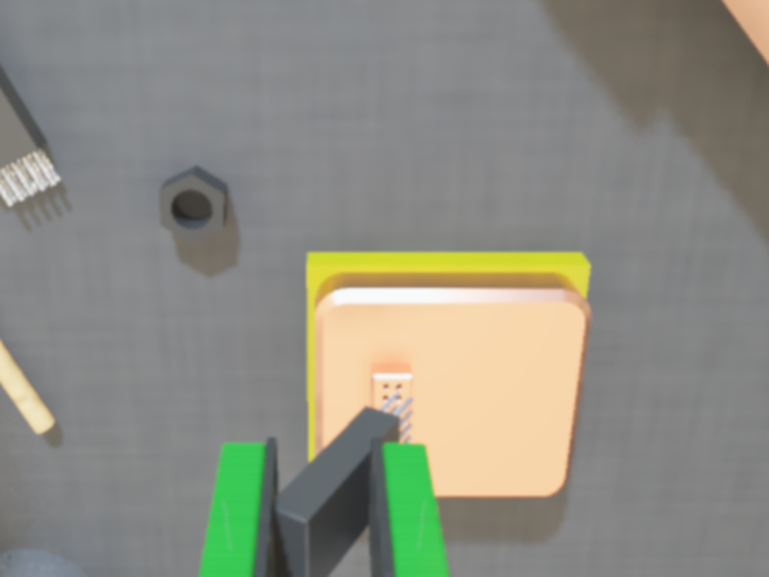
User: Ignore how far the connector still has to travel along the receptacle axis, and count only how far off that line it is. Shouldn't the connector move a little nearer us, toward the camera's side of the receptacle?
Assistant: No

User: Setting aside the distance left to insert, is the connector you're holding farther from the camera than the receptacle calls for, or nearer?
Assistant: Nearer

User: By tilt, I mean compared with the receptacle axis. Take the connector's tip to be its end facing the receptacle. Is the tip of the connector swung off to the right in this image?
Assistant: Yes.

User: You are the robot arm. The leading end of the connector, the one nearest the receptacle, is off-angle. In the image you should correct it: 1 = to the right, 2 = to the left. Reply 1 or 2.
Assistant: 2

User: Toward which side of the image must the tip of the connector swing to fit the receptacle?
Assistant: Left
